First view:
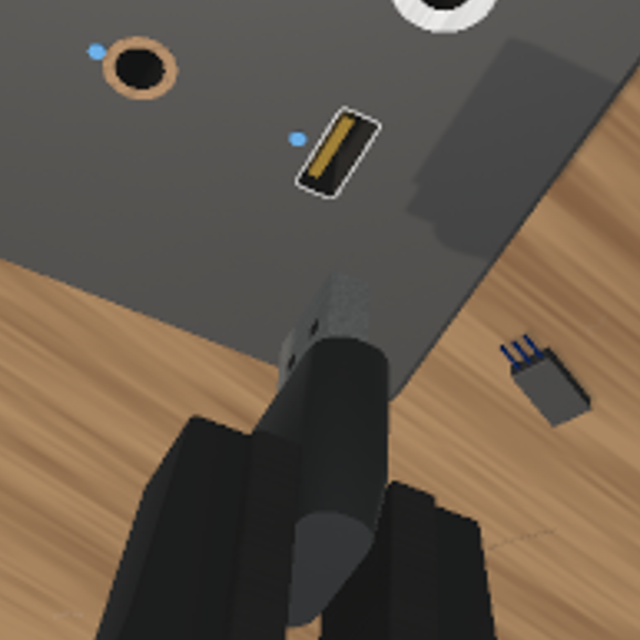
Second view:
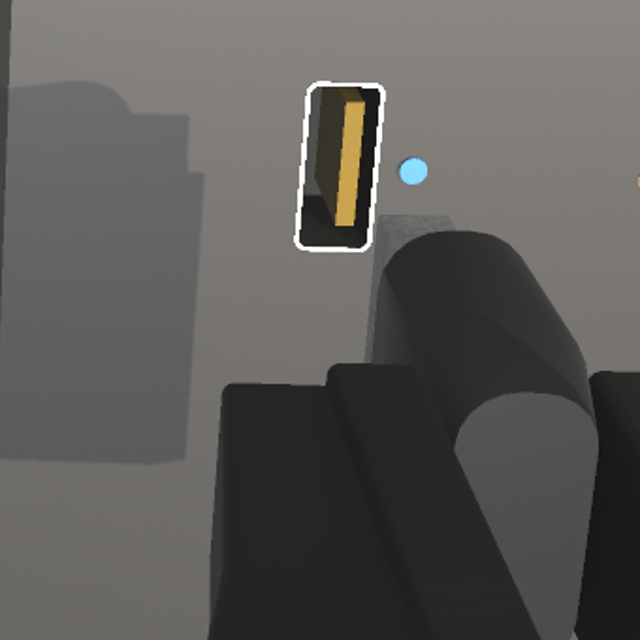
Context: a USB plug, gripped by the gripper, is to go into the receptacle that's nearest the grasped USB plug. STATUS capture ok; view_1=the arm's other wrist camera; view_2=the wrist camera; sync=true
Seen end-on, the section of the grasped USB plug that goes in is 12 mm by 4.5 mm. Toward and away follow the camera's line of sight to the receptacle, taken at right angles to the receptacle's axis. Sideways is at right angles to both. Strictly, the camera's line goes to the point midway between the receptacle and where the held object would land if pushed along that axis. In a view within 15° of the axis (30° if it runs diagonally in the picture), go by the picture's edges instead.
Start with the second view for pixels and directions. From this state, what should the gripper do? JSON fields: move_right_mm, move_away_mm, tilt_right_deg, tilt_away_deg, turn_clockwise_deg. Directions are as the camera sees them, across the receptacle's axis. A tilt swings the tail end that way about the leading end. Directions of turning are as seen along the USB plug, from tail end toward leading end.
{"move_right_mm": -0.1, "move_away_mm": 0.2, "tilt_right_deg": 0, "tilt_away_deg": 0, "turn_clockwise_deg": 0}

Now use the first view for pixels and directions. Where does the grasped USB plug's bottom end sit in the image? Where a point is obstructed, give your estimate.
(325, 314)

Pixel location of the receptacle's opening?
(337, 154)

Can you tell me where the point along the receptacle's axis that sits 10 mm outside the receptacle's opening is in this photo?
(333, 206)

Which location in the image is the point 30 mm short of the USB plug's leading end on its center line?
(307, 558)

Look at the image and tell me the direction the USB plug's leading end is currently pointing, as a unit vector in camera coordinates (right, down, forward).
[0.00, -0.48, 0.88]

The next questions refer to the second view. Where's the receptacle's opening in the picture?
(339, 167)

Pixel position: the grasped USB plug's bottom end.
(405, 304)

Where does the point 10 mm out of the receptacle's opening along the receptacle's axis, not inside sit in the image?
(360, 213)

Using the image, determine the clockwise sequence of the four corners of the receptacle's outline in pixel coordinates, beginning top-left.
(311, 85), (381, 87), (366, 248), (298, 246)

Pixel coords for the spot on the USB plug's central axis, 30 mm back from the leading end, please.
(510, 522)

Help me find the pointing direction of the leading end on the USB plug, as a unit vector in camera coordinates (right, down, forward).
[0.09, -0.33, 0.94]

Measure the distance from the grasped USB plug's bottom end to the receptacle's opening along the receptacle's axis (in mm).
28 mm

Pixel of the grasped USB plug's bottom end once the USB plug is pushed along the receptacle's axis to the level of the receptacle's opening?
(338, 164)

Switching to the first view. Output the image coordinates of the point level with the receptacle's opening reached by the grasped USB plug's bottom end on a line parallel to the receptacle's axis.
(336, 155)
